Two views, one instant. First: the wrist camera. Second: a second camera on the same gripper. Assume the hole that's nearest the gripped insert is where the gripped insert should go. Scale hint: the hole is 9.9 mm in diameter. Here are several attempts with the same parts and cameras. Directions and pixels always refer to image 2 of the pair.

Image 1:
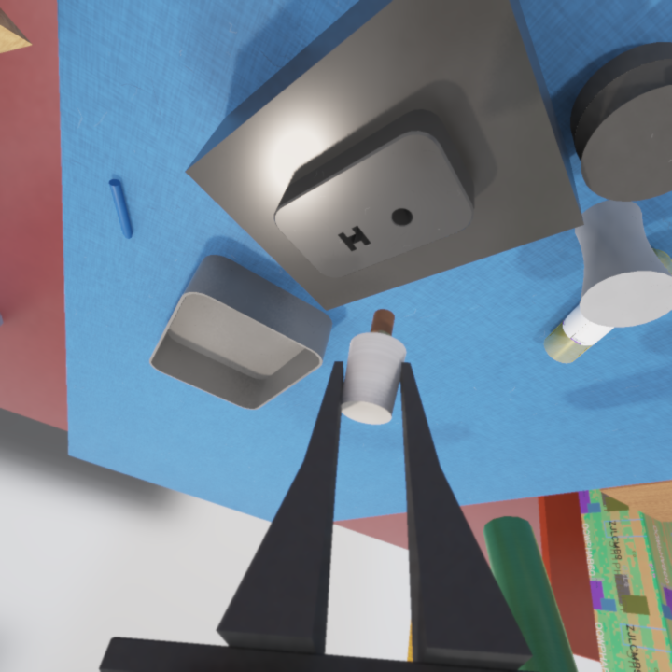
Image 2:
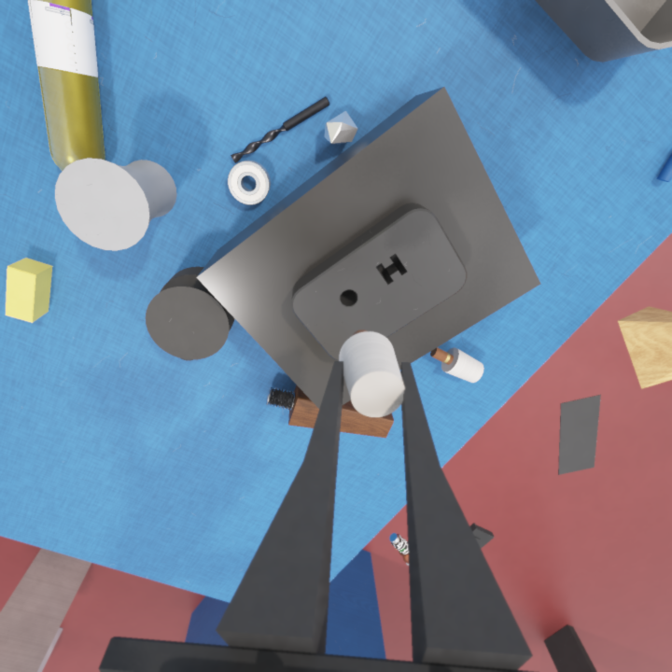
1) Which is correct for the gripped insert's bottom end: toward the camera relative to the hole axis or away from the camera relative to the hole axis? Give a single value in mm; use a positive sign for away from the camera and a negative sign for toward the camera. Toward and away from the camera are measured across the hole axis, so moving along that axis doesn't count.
-4.1
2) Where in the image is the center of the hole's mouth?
(348, 298)
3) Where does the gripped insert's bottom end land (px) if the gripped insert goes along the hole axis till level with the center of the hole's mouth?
(349, 291)
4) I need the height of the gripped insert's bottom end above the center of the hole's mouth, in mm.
56.9 mm

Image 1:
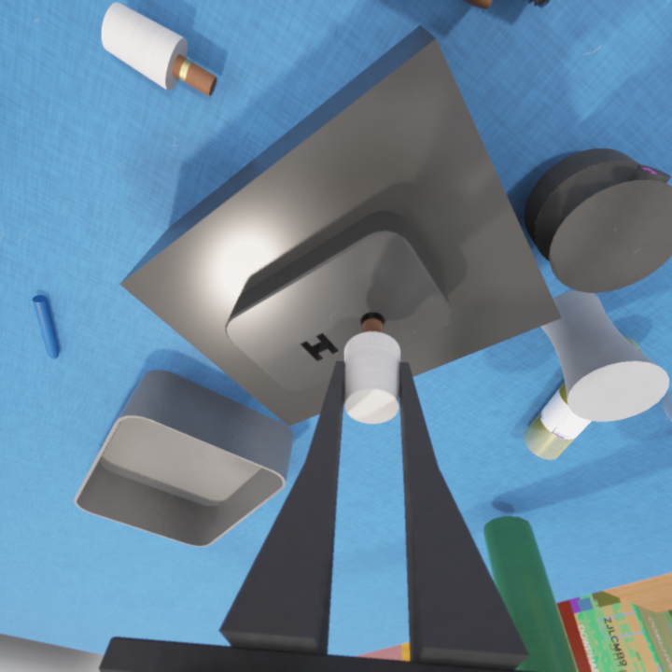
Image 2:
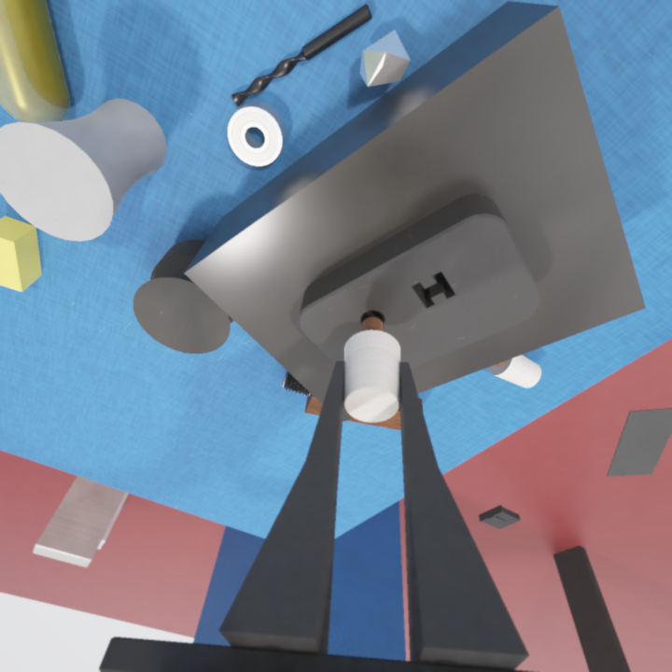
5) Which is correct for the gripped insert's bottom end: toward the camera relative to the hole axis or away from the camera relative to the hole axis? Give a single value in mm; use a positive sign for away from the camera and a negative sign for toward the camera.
0.0
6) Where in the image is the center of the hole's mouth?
(372, 320)
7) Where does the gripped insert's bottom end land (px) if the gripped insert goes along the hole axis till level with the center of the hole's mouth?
(372, 320)
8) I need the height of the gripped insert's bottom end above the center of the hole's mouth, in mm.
2.9 mm

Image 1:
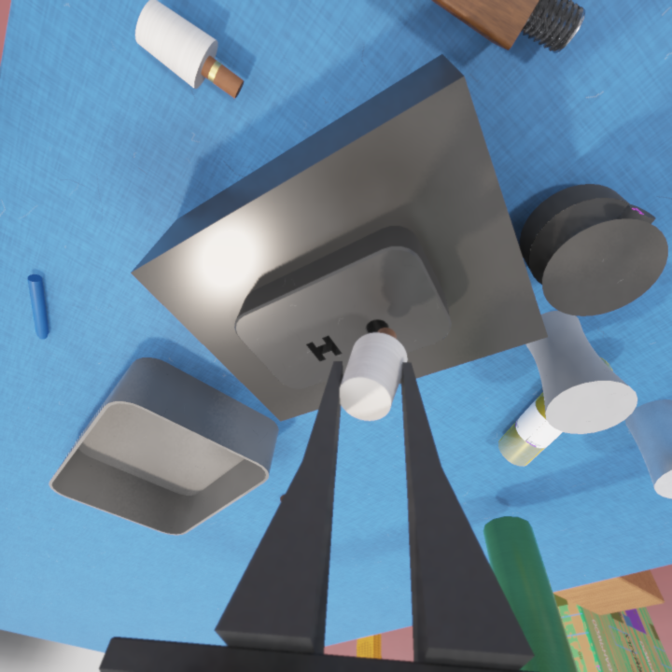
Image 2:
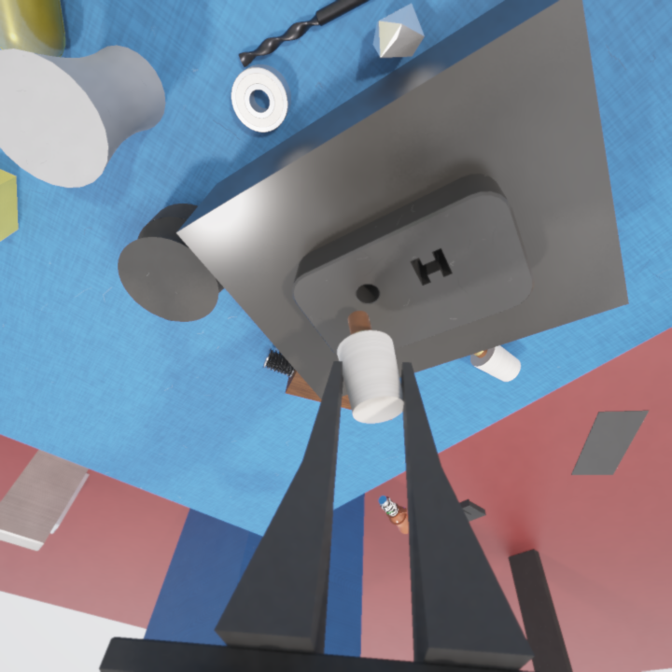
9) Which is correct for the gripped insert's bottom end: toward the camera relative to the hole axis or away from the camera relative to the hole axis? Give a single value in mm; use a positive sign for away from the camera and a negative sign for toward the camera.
4.5
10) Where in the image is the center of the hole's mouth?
(367, 294)
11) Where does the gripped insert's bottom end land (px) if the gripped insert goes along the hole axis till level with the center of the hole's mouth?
(358, 302)
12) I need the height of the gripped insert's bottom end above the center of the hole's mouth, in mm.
10.2 mm

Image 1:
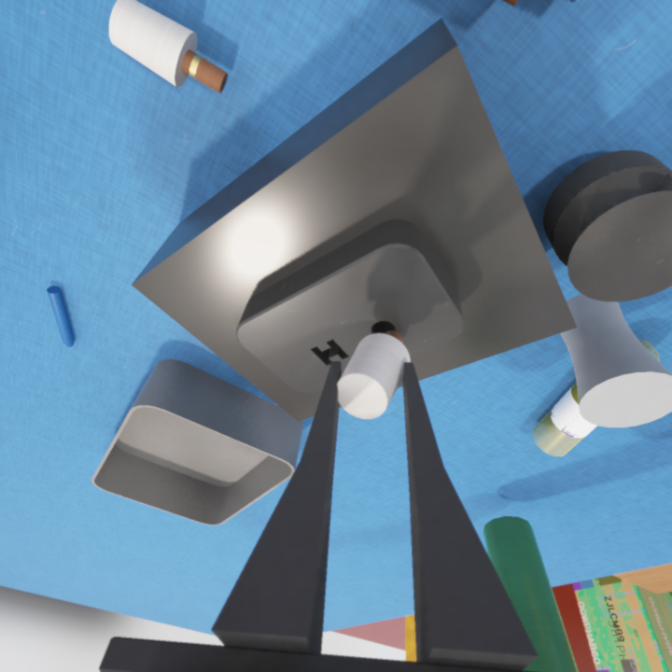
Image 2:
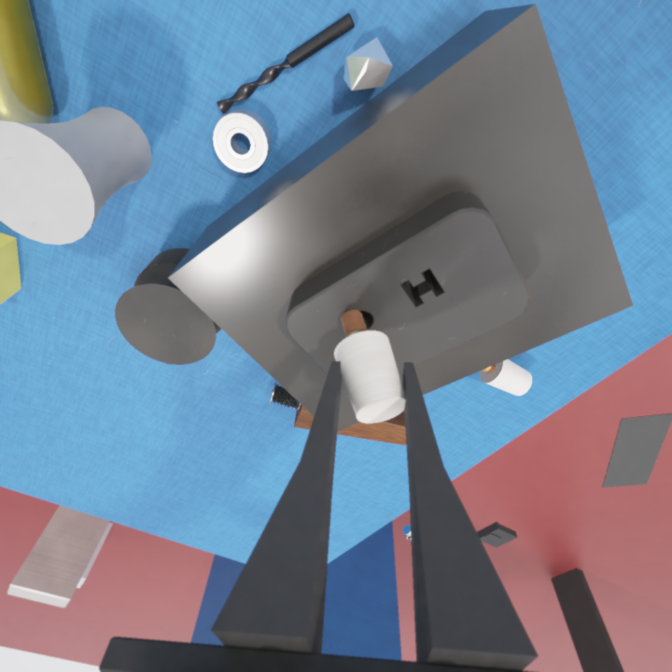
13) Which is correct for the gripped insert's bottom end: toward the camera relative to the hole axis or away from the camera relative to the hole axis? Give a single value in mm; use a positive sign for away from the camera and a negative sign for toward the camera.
-3.5
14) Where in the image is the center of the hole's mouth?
(361, 321)
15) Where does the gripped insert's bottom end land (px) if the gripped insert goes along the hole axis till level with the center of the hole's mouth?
(351, 314)
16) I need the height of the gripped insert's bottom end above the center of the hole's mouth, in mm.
1.7 mm
